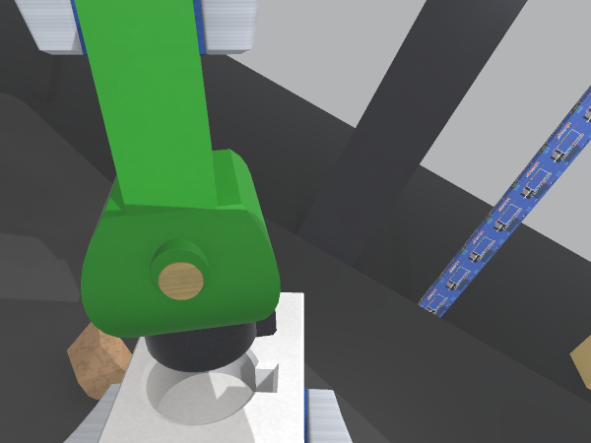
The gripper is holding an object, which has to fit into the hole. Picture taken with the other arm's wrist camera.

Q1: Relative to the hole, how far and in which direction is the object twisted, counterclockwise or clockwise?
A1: It's twisted 11° counterclockwise.
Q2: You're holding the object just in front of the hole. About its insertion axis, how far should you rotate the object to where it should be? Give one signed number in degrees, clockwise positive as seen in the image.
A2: +11°
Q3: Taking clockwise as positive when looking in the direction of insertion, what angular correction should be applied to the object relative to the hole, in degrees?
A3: 11°
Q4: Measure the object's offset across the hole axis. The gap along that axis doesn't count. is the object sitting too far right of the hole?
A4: yes
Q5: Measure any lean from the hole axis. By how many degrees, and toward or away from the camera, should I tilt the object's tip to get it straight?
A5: 4 degrees, away from the camera.
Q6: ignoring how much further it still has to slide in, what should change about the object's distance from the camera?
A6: make it closer
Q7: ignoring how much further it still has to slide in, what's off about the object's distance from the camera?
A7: it's too far
